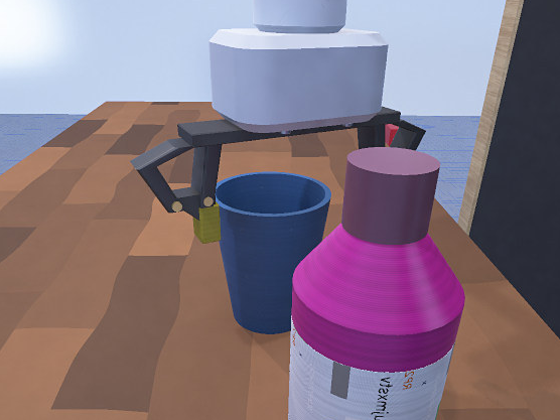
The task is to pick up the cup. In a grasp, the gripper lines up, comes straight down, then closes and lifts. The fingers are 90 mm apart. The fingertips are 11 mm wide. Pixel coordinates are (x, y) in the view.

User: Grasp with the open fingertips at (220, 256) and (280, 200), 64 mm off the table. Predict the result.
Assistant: It's held firmly, and lifts cleanly.
